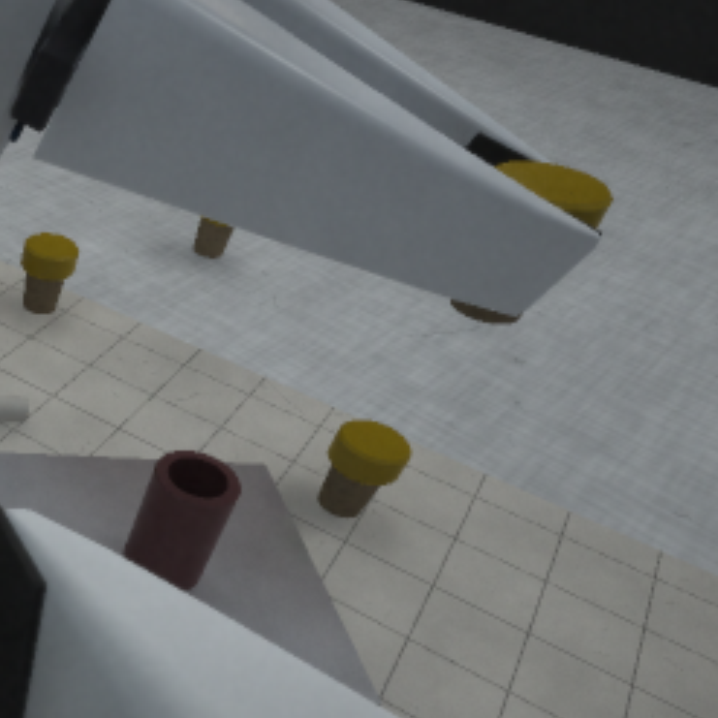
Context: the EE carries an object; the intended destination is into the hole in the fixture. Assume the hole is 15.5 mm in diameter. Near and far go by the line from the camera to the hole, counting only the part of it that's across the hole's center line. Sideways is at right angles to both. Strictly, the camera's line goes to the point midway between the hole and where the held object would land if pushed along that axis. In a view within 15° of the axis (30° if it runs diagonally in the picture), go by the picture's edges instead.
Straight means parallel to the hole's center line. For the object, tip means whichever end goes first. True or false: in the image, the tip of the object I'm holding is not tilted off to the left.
True
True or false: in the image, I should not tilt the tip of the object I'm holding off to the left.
False
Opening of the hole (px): (198, 477)
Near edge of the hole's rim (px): (187, 493)
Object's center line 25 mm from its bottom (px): (547, 186)
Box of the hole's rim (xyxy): [167, 457, 228, 498]
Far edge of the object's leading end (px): (489, 294)
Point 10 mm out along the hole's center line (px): (210, 447)
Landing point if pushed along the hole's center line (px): (356, 516)
